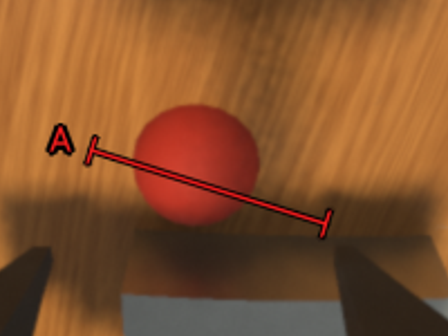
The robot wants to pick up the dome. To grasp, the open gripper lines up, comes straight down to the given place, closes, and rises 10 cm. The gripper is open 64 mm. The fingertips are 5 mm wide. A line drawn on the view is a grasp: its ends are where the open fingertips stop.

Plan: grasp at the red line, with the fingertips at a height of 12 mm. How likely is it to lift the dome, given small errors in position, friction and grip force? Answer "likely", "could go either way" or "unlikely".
unlikely
